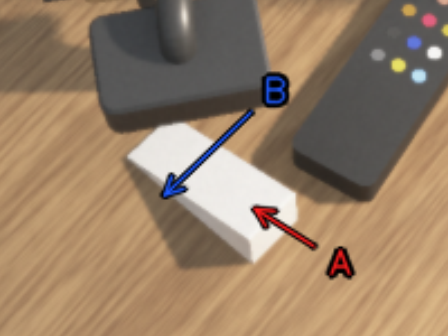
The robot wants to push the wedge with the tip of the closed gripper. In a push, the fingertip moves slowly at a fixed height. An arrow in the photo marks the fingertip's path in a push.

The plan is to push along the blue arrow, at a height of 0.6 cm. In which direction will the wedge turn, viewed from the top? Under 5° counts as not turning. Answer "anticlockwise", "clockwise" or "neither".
anticlockwise
